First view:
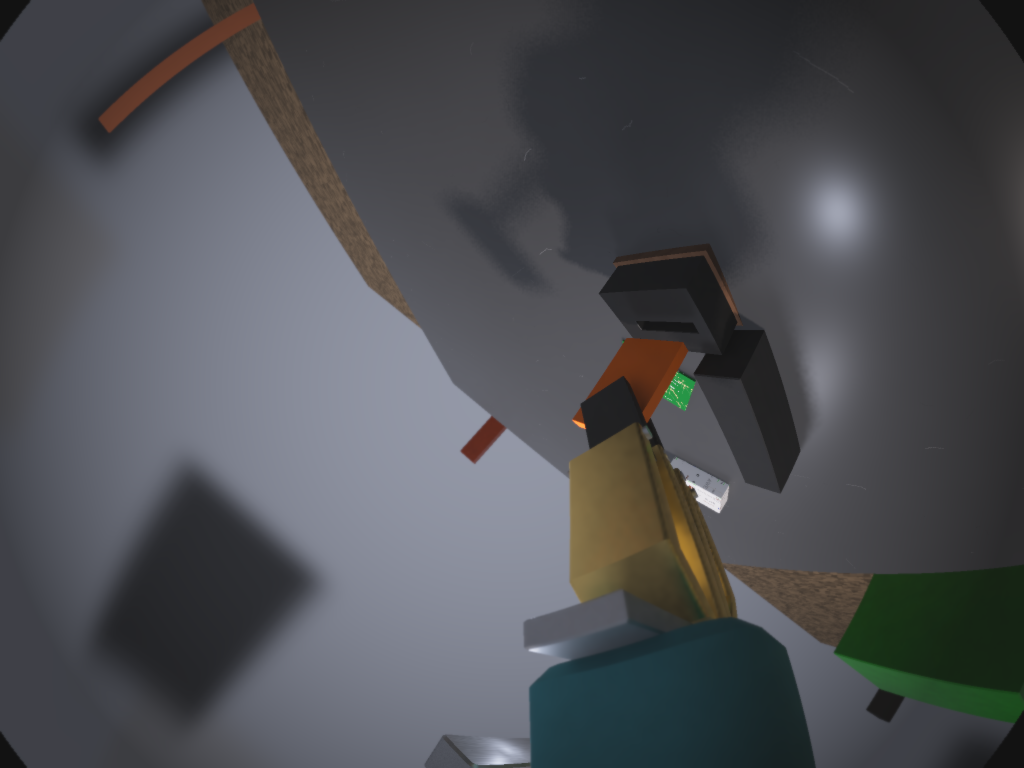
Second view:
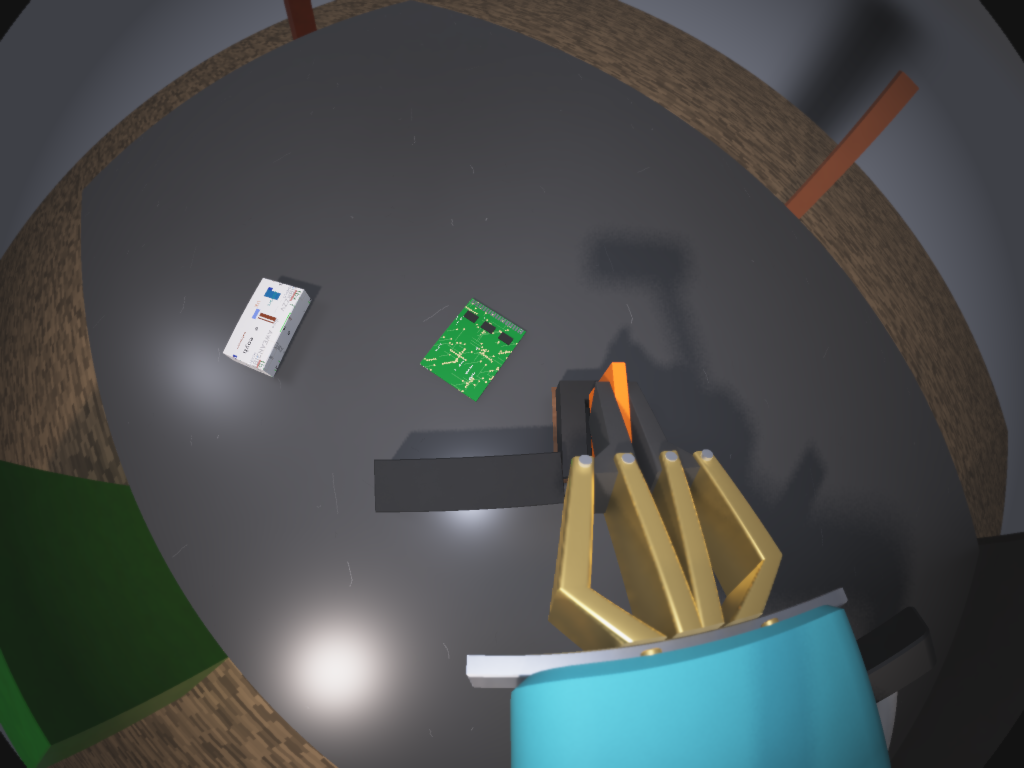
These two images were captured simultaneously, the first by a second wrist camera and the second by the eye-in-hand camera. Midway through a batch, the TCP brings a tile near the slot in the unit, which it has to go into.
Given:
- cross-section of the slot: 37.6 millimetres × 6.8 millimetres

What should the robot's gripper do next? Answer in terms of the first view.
It's lined up and straight, so slide it straight in.
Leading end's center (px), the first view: (656, 343)
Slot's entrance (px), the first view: (665, 326)
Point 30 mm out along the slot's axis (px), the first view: (637, 373)
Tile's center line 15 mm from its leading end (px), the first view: (641, 367)
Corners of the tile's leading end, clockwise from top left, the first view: (626, 337), (683, 341), (688, 350), (632, 345)
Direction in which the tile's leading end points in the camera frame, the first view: [0.59, -0.79, 0.17]
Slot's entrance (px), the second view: (592, 430)
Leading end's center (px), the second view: (596, 427)
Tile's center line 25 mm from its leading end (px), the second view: (606, 417)
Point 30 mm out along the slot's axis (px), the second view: (604, 419)
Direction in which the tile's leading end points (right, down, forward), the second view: [0.01, 0.29, 0.96]
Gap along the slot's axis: 10.9 mm
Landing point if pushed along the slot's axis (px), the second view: (591, 430)
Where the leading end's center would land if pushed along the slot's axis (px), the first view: (665, 327)
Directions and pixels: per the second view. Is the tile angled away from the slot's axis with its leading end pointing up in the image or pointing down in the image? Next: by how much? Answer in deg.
0 degrees
